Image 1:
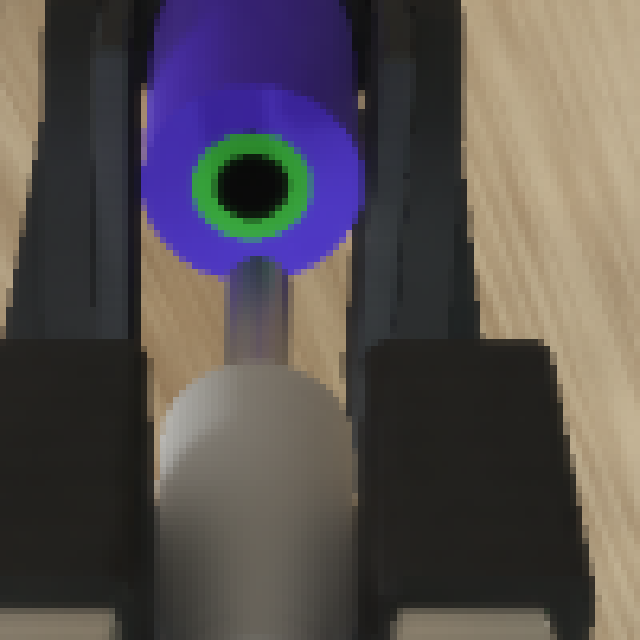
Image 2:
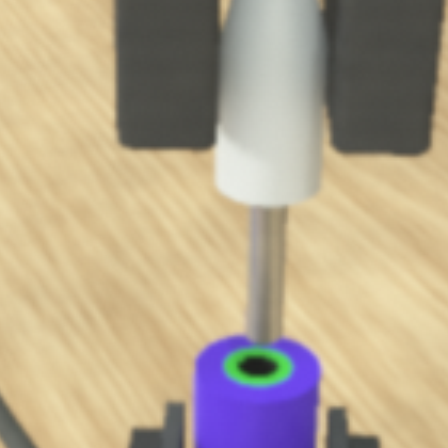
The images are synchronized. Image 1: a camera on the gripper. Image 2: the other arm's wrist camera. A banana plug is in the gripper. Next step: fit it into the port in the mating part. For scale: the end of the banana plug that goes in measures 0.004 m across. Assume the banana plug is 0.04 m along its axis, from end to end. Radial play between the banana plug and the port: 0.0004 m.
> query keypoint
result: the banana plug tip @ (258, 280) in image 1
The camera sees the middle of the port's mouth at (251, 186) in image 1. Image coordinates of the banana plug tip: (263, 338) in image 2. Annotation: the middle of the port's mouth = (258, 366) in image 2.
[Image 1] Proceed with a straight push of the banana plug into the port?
No. Shift the banana plug 0.0033 m toward the camera. Then slide it straight in.
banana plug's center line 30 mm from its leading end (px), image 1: (256, 575)
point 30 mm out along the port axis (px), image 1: (250, 471)
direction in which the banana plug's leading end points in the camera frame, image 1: [0.00, -0.60, 0.80]
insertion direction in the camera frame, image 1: [0.00, -0.63, 0.78]
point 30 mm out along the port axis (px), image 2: (266, 113)
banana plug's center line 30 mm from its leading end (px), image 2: (272, 69)
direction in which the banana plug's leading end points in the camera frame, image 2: [-0.03, 0.86, 0.51]
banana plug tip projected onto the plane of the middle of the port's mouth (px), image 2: (262, 383)
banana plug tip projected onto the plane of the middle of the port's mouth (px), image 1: (258, 233)
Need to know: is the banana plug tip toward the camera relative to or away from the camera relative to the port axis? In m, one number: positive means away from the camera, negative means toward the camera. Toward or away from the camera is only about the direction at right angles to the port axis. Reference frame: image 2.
-0.0033
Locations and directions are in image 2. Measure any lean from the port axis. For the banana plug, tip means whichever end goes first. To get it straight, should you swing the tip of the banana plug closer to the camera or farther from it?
farther
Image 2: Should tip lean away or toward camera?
away
